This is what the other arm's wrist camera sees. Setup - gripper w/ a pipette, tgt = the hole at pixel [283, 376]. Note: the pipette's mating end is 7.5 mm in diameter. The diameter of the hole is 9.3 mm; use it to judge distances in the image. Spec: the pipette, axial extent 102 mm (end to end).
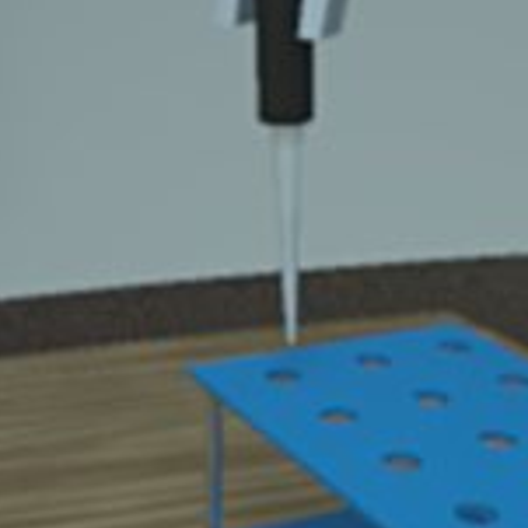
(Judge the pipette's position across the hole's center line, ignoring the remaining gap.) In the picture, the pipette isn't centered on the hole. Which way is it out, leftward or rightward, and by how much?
Rightward, 1.5 mm
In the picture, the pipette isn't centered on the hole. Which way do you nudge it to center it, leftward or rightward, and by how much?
Leftward, 1.5 mm
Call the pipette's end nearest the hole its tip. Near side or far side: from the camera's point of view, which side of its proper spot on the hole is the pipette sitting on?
Near side
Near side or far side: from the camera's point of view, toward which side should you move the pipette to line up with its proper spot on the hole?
Far side
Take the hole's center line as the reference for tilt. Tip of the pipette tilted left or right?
Right
